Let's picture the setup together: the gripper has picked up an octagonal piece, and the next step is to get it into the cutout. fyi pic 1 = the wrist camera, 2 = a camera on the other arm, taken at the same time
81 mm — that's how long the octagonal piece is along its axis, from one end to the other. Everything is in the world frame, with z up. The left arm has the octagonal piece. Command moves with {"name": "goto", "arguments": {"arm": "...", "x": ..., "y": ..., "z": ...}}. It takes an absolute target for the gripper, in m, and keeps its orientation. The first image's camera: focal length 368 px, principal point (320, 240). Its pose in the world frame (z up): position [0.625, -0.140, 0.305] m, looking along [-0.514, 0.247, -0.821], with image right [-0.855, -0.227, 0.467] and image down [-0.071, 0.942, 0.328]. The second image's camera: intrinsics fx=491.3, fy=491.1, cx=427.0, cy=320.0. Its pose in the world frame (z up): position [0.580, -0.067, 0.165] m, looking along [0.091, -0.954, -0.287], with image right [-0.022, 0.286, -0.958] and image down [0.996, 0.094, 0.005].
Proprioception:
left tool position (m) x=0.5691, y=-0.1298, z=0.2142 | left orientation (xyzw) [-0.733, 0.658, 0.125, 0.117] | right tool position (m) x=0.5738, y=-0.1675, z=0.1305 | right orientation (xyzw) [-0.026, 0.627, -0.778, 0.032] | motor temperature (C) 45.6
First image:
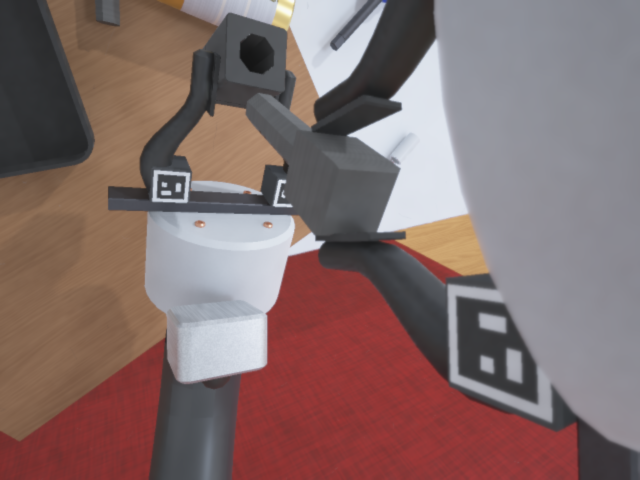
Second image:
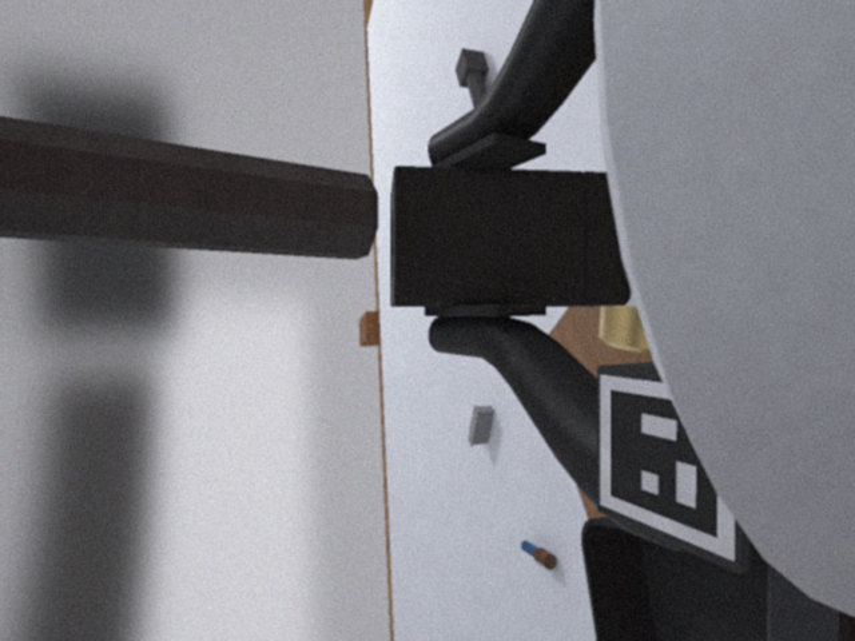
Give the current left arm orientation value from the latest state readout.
[-0.733, 0.658, 0.125, 0.117]
